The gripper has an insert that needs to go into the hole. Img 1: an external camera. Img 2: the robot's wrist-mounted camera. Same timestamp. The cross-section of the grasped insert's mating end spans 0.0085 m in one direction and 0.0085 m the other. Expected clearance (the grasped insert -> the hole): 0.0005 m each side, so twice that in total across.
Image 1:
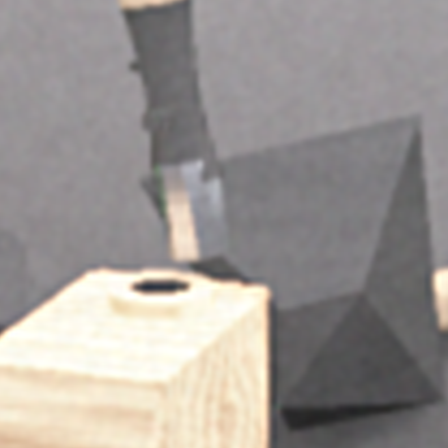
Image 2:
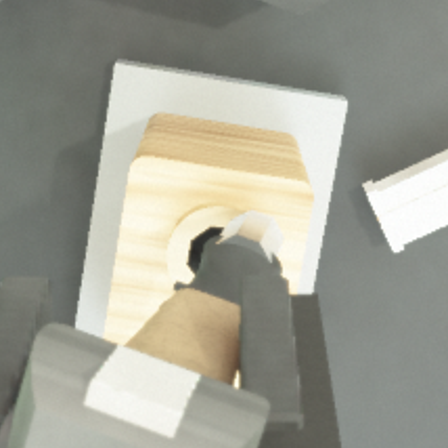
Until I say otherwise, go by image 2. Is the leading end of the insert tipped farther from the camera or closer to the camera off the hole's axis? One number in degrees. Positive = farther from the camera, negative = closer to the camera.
+2.3

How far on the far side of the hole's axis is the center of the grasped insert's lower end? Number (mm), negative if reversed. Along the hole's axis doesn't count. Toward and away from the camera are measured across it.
-4.1

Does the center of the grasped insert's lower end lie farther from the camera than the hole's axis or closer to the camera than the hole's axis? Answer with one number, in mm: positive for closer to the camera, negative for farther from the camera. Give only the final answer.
+4.1

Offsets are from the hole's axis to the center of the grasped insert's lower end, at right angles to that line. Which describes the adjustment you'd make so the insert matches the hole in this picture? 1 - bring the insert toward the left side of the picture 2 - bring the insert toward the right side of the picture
1

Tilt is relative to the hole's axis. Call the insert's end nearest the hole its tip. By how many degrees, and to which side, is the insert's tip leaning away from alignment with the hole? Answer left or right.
10.5 degrees, right

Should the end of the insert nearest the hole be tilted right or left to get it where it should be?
left
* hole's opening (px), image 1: (160, 286)
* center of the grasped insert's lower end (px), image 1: (201, 253)
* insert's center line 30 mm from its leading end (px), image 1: (164, 46)
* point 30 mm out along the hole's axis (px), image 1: (158, 79)
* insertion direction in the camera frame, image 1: [0.00, 0.88, 0.48]
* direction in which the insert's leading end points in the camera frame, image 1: [0.17, 0.89, 0.42]
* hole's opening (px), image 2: (218, 257)
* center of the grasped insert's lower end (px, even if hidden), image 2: (254, 238)
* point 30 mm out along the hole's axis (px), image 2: (216, 337)
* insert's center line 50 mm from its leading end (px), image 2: (177, 376)
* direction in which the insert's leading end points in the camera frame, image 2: [0.17, -0.11, 0.98]
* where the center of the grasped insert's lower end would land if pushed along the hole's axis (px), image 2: (254, 230)
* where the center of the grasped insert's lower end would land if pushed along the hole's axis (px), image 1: (201, 280)

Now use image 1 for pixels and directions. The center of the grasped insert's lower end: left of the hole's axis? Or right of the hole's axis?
right

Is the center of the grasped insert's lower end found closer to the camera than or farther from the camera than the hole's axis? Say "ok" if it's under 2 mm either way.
farther
